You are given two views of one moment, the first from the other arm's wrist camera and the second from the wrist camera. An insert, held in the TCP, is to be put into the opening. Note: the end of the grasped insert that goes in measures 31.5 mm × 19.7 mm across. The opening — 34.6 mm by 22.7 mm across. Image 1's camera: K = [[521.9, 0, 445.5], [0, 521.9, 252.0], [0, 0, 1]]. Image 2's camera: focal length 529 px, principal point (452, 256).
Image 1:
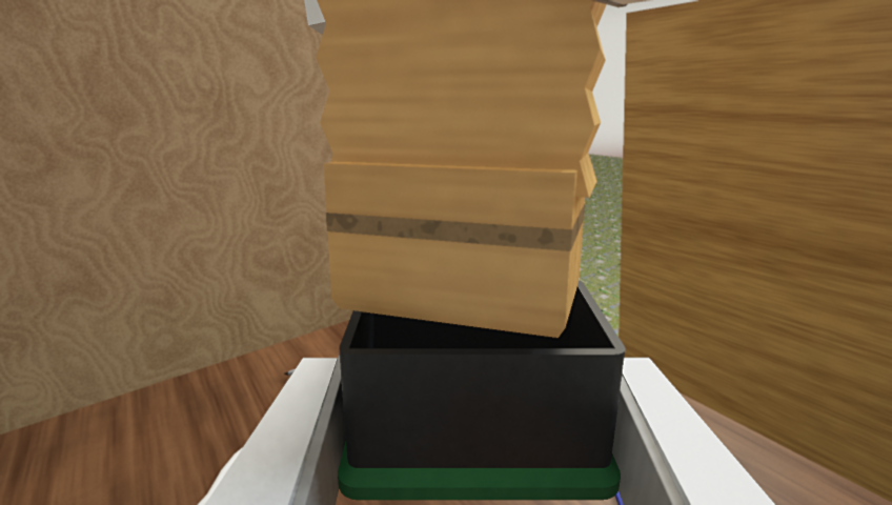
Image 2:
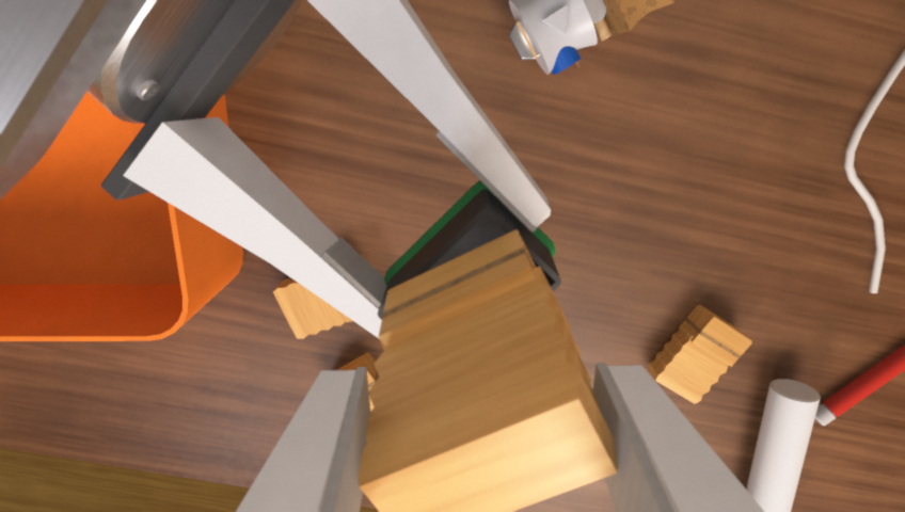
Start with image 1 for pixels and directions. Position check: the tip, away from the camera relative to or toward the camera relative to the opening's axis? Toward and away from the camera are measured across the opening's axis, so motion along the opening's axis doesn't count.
Toward
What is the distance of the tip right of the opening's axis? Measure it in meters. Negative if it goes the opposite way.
-0.0023
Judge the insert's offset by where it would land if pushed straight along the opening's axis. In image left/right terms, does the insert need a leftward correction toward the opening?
No
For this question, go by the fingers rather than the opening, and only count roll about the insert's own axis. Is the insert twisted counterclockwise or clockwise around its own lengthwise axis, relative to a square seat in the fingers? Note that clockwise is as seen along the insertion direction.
Counterclockwise
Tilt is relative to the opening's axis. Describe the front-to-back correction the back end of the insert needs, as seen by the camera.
Leaning toward the camera
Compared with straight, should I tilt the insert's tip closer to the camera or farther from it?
Farther from the camera.
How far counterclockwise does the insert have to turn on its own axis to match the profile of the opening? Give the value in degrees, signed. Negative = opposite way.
19
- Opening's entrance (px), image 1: (477, 310)
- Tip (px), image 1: (462, 298)
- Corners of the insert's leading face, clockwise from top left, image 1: (339, 308), (394, 270), (573, 289), (558, 337)
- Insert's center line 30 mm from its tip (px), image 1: (464, 83)
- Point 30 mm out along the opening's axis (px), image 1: (481, 103)
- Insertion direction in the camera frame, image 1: [0.00, 0.94, 0.33]
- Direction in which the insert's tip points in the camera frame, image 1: [0.00, 0.97, 0.26]
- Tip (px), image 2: (470, 293)
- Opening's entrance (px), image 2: (467, 298)
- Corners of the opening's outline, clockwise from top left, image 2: (382, 313), (486, 214), (556, 281), (450, 372)
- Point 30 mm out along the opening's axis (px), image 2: (465, 371)
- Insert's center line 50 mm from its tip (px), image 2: (486, 462)
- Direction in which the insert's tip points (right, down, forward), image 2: [-0.01, -0.41, 0.91]
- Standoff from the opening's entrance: 0.0025 m
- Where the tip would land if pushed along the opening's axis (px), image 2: (470, 288)
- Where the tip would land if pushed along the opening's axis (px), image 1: (461, 314)
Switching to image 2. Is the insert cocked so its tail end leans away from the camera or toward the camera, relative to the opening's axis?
Away
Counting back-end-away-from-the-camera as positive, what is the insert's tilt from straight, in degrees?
3 degrees
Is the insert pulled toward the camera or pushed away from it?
pulled
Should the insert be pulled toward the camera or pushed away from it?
pushed
